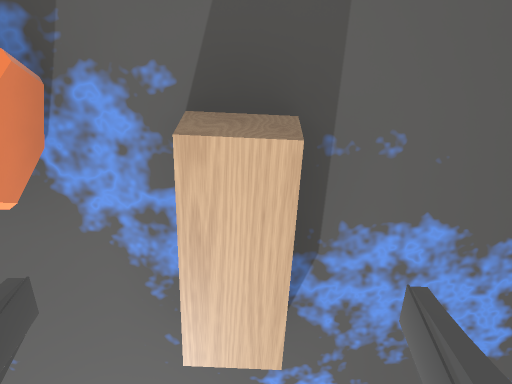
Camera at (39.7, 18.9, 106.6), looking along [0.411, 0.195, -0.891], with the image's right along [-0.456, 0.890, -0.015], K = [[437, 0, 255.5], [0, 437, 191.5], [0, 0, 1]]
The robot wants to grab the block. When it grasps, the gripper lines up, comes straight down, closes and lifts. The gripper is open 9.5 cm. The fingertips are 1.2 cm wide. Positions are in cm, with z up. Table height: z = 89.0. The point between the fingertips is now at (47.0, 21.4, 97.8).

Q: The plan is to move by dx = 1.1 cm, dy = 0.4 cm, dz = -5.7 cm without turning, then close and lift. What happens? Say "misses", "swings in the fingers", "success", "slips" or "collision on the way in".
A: misses

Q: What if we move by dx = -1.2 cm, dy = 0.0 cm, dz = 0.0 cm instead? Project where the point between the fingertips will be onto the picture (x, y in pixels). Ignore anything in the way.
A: (239, 264)

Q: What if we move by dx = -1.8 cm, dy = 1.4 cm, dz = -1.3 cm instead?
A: (296, 240)

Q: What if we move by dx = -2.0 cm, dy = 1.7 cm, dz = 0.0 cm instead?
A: (315, 266)

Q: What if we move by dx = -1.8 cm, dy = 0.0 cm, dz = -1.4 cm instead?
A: (251, 217)

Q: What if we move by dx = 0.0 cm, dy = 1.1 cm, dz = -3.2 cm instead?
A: (257, 246)

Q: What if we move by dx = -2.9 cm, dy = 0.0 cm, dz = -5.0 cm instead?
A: (268, 138)

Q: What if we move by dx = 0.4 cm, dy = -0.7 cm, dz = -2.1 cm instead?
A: (198, 252)
